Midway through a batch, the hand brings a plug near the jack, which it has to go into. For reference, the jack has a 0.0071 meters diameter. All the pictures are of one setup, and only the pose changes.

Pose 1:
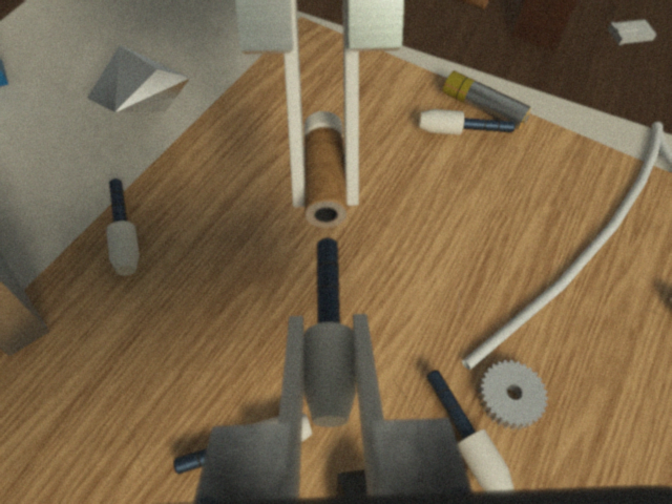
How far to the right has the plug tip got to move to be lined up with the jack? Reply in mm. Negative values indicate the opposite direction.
-0.1
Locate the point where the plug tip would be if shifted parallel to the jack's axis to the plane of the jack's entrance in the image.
(326, 222)
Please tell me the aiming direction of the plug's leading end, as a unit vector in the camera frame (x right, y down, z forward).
[-0.02, -0.82, 0.57]
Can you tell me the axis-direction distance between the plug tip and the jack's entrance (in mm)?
7.3 mm

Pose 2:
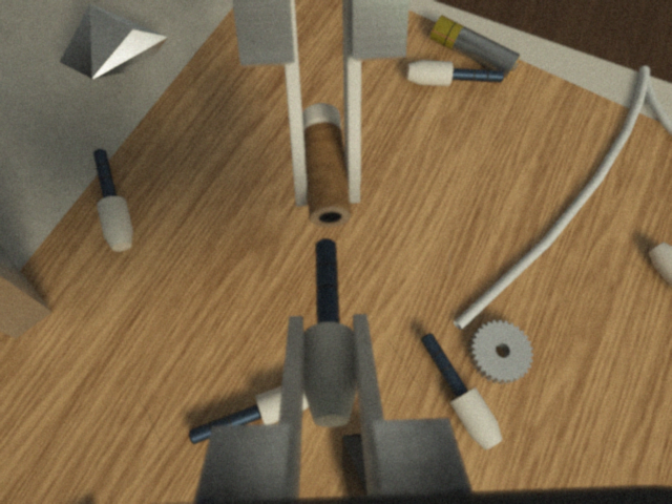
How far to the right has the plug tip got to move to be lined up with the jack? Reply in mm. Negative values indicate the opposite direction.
2.0
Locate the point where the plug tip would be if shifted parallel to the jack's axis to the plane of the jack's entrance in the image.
(323, 218)
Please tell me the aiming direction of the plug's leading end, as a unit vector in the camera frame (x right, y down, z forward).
[-0.04, -0.82, 0.58]
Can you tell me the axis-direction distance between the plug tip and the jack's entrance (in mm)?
8.3 mm

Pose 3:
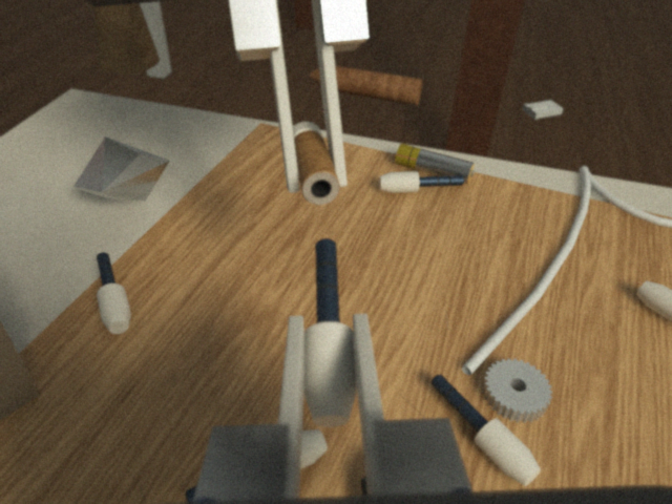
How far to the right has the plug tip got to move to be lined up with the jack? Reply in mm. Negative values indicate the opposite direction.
3.4
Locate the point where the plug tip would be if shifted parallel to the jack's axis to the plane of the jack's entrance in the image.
(312, 195)
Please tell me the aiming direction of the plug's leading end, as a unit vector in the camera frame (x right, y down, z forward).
[-0.04, -0.82, 0.58]
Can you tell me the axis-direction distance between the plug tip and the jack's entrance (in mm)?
26.7 mm

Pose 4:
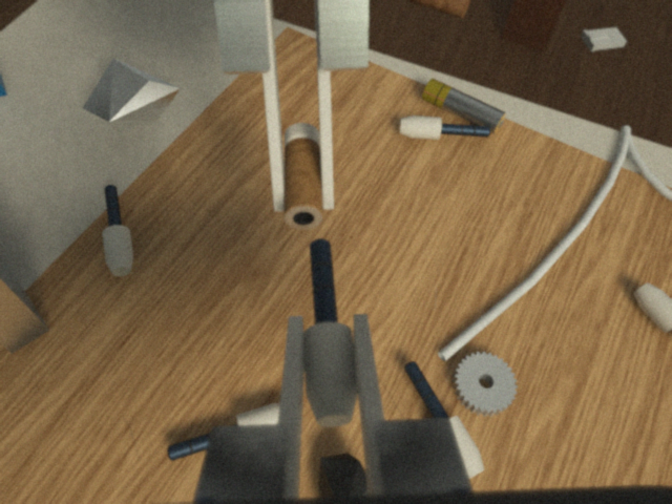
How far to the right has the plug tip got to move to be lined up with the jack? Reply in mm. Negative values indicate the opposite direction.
-4.8
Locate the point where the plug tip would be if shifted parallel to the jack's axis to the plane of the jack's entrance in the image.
(318, 199)
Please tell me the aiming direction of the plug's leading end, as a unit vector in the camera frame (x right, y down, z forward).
[-0.08, -0.81, 0.58]
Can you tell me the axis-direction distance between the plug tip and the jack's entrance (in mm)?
16.8 mm

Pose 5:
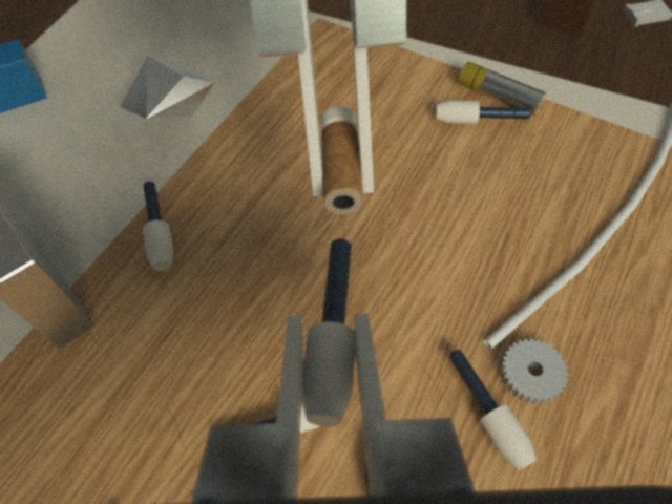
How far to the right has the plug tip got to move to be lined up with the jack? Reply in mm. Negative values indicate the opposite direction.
1.3
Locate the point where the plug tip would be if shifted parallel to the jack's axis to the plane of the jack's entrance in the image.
(338, 196)
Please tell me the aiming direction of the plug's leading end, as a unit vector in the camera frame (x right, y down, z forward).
[0.09, -0.81, 0.58]
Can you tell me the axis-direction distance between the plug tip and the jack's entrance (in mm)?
18.2 mm

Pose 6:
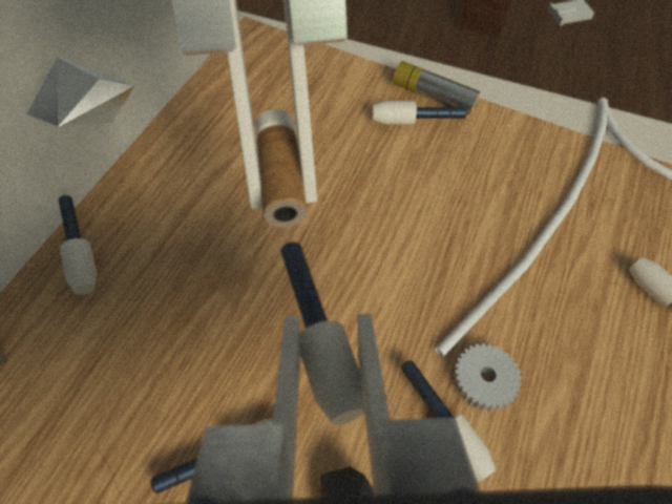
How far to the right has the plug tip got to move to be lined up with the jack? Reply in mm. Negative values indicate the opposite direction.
-0.3
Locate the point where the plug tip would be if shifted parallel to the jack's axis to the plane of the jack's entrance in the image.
(287, 227)
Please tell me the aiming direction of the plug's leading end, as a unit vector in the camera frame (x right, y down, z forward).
[-0.31, -0.78, 0.54]
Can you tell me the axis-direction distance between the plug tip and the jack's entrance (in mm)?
7.0 mm

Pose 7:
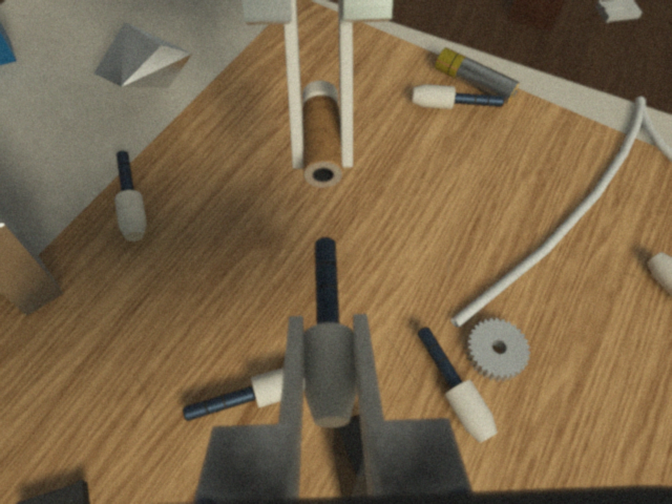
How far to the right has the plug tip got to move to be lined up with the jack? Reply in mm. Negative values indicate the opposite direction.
0.1
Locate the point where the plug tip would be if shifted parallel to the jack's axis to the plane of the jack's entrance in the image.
(322, 171)
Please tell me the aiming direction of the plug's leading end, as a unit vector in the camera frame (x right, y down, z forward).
[-0.04, -0.83, 0.56]
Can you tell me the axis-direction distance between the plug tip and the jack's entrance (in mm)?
27.3 mm

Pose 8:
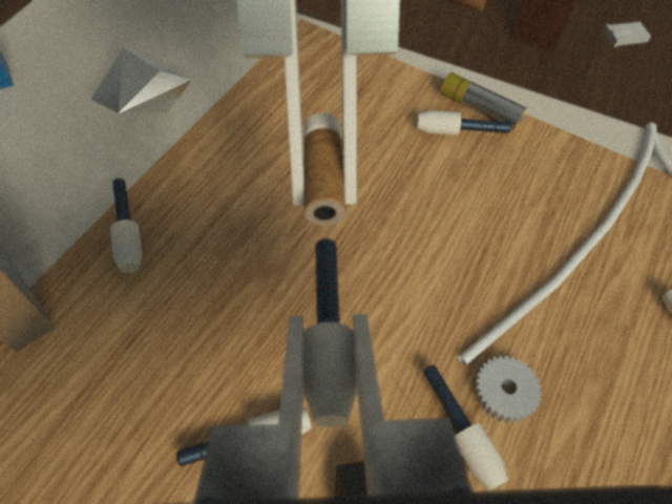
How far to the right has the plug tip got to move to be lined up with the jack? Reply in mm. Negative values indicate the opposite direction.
0.0
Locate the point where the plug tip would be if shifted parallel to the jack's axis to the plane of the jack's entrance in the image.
(324, 213)
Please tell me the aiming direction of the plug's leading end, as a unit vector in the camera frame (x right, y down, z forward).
[-0.04, -0.82, 0.58]
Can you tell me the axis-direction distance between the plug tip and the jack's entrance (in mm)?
11.2 mm
